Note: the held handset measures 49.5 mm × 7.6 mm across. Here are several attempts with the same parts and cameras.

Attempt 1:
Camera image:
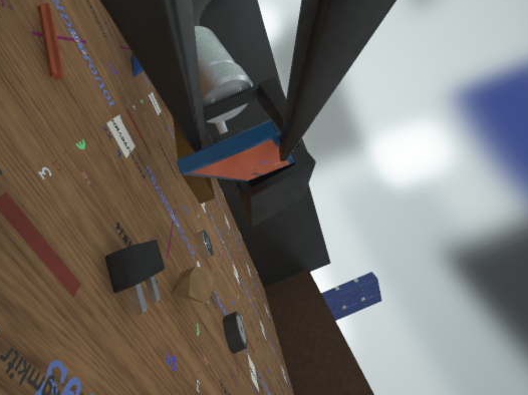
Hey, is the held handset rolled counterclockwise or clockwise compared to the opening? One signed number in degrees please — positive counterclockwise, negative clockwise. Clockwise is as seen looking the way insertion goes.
-12

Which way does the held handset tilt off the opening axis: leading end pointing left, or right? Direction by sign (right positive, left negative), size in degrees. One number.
8
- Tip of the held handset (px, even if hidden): (268, 168)
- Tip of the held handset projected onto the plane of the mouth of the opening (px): (267, 174)

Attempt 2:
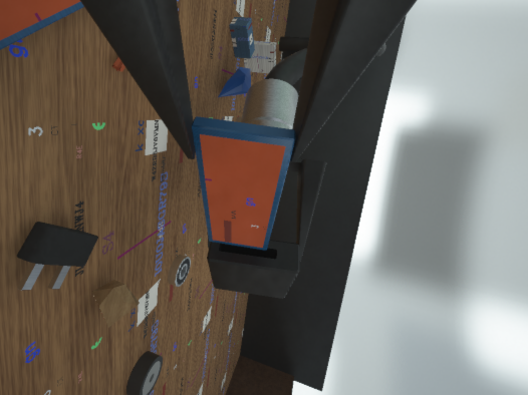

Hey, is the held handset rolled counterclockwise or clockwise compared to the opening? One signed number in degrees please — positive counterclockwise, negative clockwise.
-1

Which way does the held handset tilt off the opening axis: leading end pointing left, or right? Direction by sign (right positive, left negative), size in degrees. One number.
-1
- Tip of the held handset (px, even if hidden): (238, 241)
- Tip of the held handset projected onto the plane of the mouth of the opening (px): (238, 246)

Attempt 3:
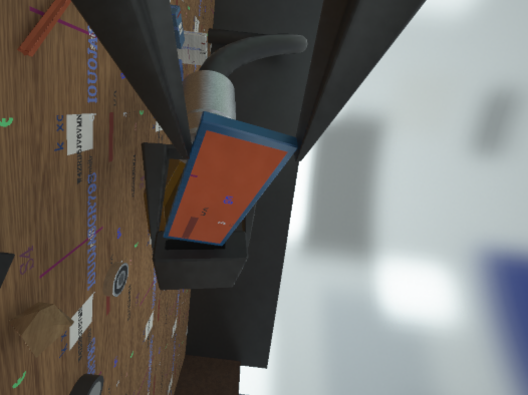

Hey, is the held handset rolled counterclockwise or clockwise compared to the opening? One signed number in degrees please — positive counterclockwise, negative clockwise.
-5

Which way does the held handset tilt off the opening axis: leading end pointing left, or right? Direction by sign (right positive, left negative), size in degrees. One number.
-10
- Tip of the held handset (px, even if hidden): (194, 237)
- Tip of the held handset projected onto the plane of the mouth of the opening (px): (193, 242)

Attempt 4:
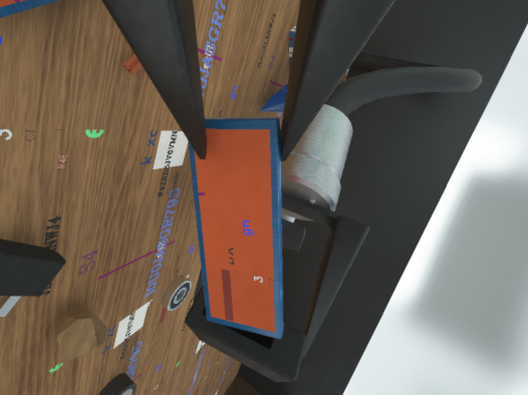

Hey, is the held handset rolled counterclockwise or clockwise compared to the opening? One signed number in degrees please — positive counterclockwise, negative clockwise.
5

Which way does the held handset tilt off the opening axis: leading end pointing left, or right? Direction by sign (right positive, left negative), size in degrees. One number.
4
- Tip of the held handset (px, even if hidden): (244, 325)
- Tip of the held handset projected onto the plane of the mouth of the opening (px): (243, 327)

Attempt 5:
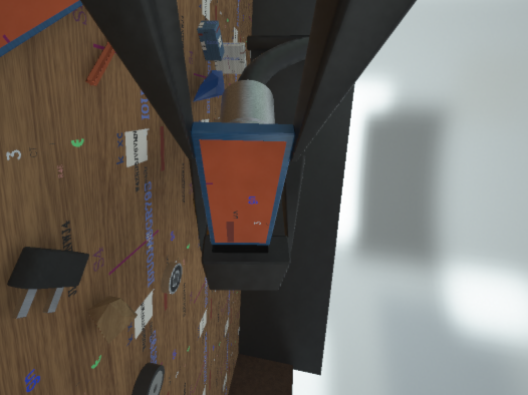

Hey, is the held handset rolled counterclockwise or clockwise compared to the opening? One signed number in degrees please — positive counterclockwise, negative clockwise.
0

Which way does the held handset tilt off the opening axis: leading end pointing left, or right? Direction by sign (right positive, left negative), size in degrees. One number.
0
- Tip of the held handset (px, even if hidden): (240, 240)
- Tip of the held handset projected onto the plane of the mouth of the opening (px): (240, 248)

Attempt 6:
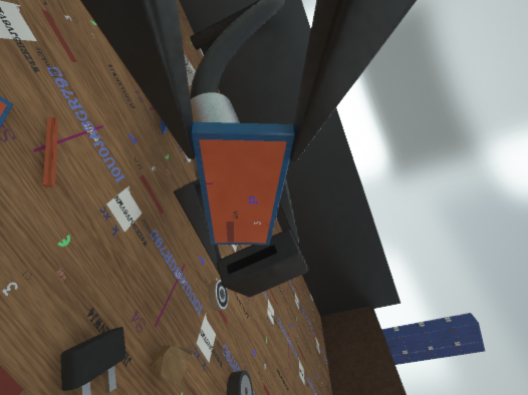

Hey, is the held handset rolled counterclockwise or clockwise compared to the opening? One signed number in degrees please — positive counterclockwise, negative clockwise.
-18

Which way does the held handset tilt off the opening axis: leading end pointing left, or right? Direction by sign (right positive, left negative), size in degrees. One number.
-18
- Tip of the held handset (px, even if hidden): (240, 240)
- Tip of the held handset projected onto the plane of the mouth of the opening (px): (251, 251)

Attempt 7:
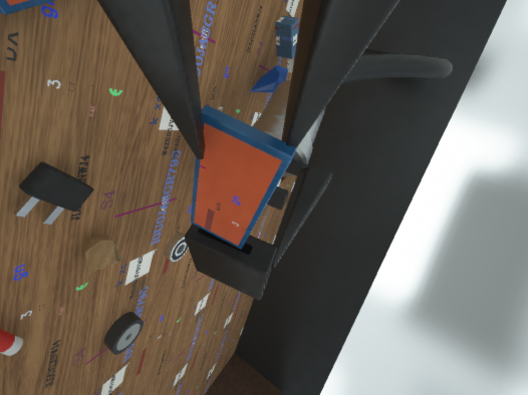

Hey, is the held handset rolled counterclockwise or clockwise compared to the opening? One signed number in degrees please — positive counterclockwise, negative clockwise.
0

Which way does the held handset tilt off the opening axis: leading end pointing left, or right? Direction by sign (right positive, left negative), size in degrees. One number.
-9
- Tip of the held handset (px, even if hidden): (217, 232)
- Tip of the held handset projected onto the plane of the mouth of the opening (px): (217, 235)

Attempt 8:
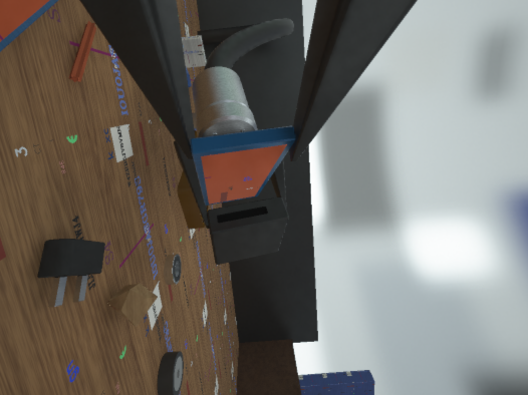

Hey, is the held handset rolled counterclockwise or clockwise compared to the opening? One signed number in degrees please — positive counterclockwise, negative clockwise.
0

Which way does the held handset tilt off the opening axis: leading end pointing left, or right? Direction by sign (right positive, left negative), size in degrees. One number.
-4
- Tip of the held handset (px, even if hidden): (231, 197)
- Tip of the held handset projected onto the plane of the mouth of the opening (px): (231, 210)
